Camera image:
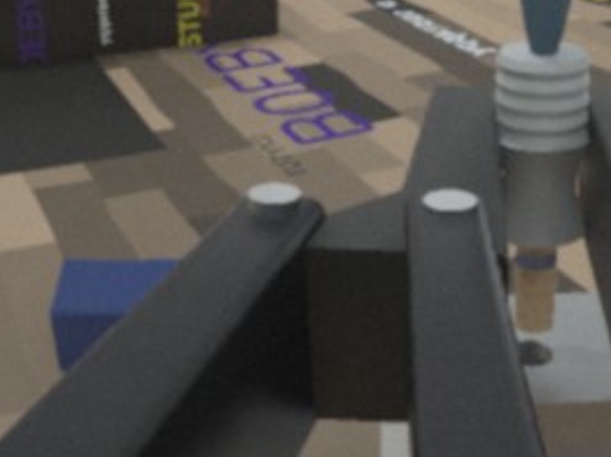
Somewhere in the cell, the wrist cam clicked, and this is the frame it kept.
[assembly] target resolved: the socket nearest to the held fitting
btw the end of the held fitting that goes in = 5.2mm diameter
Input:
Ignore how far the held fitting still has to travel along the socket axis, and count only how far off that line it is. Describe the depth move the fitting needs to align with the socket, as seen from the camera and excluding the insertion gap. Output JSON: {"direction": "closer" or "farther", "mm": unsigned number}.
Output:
{"direction": "farther", "mm": 1}
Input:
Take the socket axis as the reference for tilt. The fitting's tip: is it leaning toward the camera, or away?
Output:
toward
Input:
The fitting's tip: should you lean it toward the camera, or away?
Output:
away
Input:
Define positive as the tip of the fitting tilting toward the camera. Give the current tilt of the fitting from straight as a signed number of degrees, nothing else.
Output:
4
